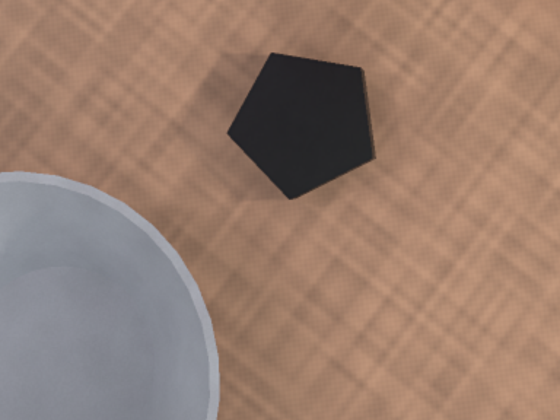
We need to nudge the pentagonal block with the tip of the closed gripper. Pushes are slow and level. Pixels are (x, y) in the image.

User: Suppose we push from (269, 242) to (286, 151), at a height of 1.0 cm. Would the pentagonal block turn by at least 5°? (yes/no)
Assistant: no
